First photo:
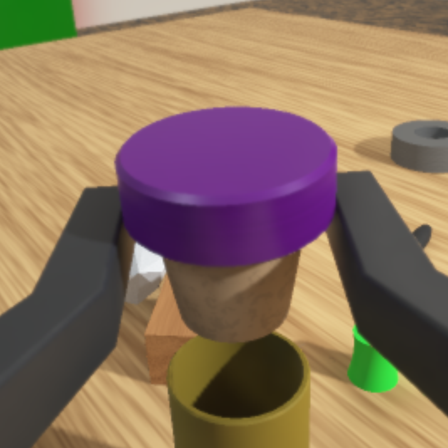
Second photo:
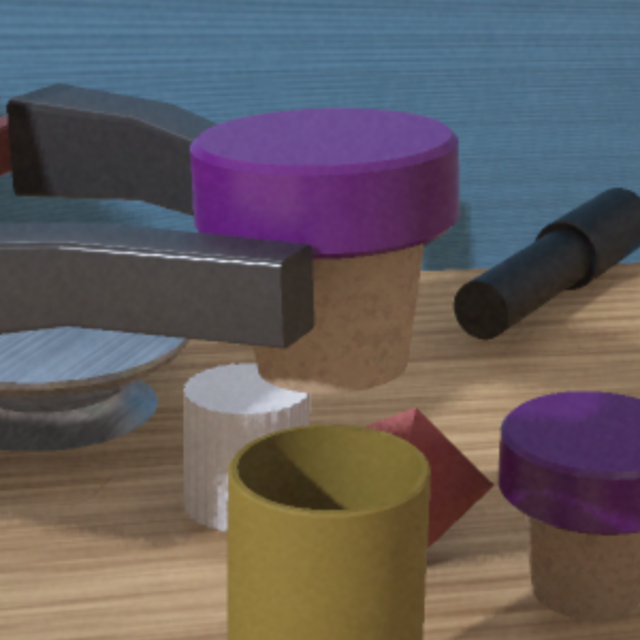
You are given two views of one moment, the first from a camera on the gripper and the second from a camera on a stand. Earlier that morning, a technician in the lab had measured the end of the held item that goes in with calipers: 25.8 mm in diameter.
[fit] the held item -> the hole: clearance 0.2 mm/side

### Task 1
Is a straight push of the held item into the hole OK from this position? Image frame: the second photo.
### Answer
Not yet. Swing the held item's back end 3.1° right, pivoting on its leading end. Then slide it straight in.
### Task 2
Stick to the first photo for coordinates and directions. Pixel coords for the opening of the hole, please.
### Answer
x=237, y=368
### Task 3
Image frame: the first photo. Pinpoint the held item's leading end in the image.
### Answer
x=234, y=304
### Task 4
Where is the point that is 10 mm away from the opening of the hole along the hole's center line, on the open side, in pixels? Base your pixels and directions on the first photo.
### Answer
x=235, y=328
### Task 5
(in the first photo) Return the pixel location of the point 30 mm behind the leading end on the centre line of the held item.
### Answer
x=225, y=162
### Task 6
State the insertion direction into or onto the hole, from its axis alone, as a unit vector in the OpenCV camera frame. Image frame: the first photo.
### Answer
[0.06, 0.90, 0.43]
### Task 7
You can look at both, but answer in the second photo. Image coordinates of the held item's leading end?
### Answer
x=333, y=365
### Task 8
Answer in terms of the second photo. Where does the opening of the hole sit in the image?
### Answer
x=330, y=466
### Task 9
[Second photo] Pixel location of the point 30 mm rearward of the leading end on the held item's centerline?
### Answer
x=326, y=157
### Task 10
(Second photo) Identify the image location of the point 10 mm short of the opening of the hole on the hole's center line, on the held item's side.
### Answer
x=331, y=401
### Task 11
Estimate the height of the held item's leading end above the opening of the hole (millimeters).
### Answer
15.6 mm
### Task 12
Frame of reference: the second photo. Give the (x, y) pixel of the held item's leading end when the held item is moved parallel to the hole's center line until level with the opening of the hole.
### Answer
x=330, y=466
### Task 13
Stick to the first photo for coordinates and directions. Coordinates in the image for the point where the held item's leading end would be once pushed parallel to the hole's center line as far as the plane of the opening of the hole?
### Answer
x=237, y=368
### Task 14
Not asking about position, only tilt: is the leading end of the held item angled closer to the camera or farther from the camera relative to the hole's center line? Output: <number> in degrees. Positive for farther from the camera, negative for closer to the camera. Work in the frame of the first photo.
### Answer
+3.6
